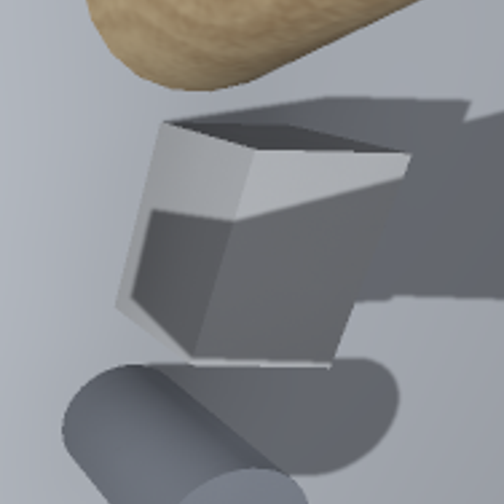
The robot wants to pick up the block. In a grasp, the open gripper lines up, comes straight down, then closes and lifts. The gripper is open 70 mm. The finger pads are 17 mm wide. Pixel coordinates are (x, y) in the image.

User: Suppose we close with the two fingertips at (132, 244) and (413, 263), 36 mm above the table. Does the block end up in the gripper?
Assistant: Yes
